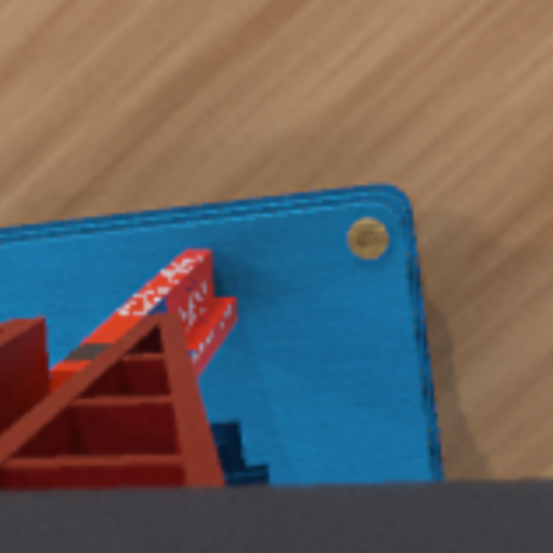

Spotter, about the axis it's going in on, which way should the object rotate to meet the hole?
Counterclockwise
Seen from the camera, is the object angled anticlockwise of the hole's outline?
No
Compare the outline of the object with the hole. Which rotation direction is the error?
Clockwise
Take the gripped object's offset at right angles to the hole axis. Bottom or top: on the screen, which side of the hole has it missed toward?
top
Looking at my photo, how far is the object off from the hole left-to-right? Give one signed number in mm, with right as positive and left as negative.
-4 mm
